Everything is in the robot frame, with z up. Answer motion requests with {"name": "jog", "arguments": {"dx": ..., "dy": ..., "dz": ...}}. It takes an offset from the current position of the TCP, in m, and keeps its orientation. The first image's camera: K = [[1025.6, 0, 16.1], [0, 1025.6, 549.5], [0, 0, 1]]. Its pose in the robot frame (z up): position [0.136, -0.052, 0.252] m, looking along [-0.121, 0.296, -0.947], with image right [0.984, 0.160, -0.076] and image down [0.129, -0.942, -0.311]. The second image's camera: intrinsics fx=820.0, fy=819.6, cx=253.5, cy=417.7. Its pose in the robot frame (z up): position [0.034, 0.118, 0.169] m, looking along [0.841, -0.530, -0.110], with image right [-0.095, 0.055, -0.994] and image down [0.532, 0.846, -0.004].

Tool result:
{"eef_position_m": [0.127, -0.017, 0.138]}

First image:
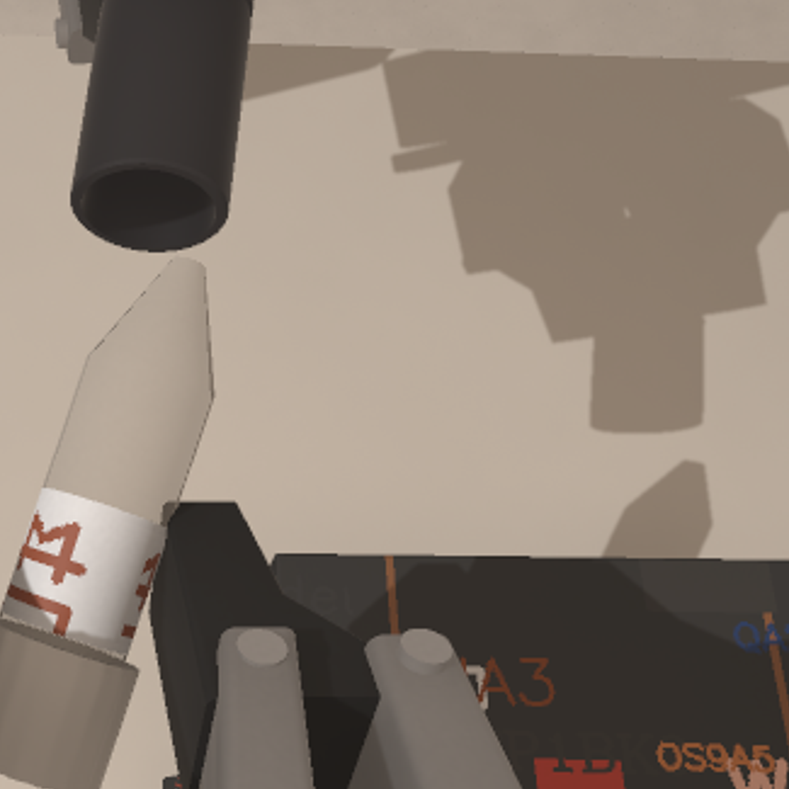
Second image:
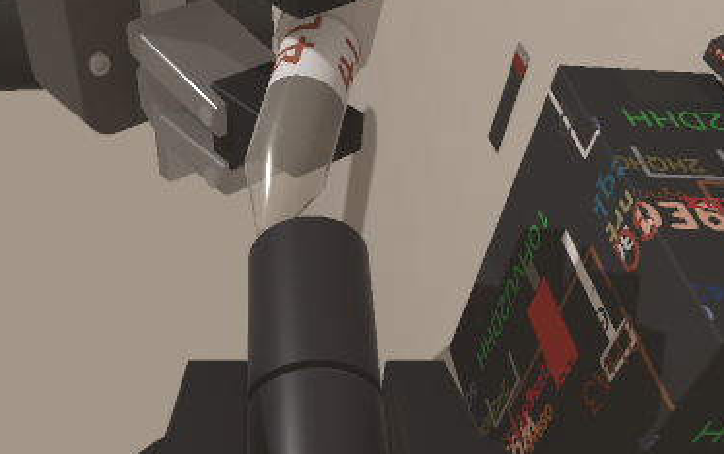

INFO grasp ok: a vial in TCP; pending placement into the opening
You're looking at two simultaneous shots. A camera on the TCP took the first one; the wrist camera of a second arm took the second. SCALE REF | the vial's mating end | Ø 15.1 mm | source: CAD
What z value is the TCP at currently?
0.138 m

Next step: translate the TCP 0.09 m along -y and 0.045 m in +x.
{"name": "jog", "arguments": {"dx": 0.045, "dy": -0.090, "dz": 0.000}}
